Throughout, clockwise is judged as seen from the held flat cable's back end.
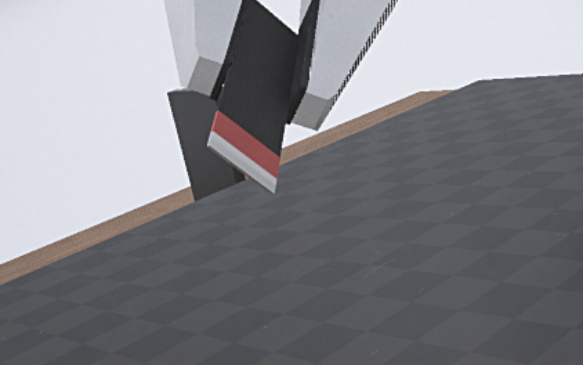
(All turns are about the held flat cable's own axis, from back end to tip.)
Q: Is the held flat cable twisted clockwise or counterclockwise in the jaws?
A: Counterclockwise
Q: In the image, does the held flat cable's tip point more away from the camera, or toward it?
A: Toward
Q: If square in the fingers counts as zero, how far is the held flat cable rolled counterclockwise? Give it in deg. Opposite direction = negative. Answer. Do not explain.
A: 24
